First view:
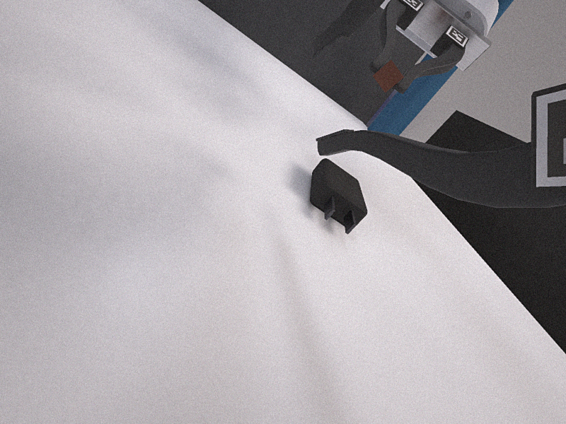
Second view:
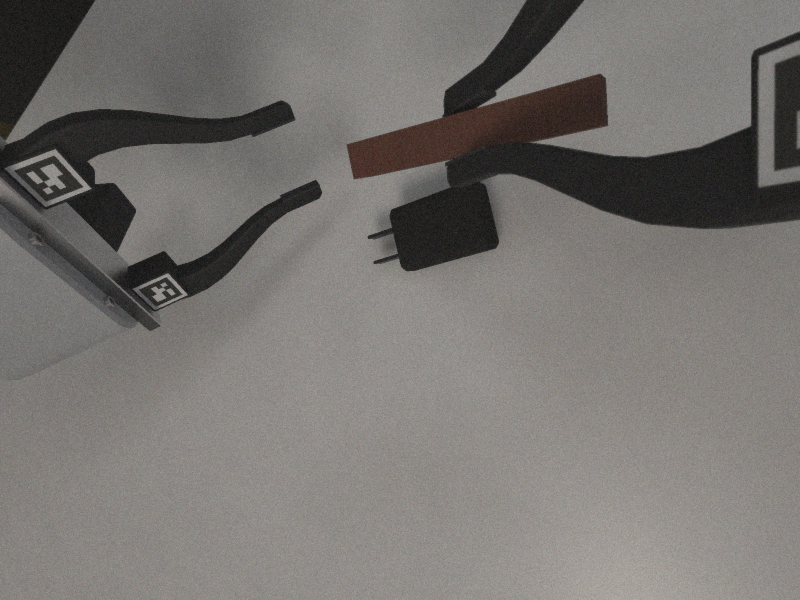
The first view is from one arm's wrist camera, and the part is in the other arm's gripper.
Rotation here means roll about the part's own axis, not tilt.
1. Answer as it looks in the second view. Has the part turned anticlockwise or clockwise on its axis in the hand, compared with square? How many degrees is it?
Anticlockwise, 14 degrees
